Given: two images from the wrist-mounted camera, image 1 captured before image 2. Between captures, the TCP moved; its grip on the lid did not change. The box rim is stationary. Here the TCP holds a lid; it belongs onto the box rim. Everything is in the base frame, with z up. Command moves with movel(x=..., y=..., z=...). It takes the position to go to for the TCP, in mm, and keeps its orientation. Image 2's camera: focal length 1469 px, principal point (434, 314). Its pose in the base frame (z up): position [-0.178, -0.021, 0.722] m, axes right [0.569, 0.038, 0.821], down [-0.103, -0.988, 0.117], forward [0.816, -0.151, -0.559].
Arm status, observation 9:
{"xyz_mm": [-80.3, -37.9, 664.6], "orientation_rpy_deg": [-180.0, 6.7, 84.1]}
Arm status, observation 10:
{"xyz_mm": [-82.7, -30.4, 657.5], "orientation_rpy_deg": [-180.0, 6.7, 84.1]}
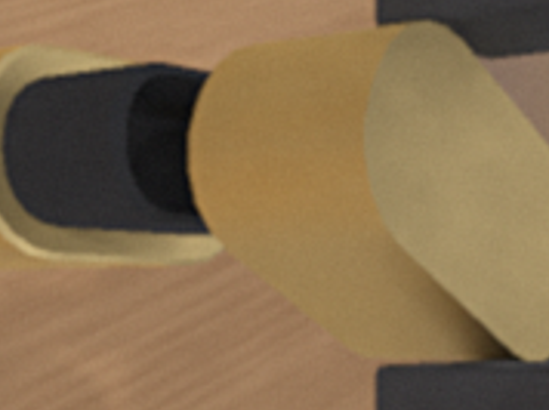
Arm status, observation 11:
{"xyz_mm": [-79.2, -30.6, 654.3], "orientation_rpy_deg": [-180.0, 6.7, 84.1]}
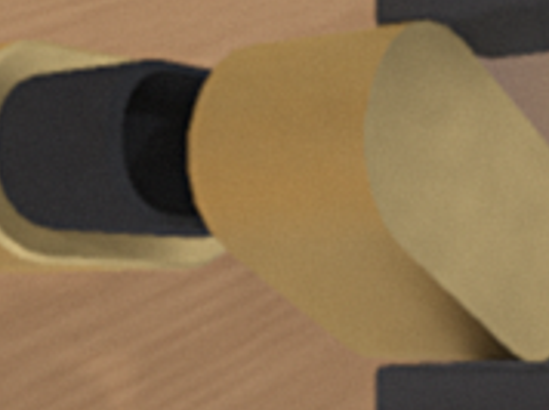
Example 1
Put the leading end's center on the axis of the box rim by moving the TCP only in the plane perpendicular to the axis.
movel(x=-81.0, y=-25.1, z=653.7)
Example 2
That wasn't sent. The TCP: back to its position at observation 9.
movel(x=-80.3, y=-37.9, z=664.6)
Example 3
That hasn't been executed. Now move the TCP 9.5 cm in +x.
movel(x=15.8, y=-30.6, z=654.3)
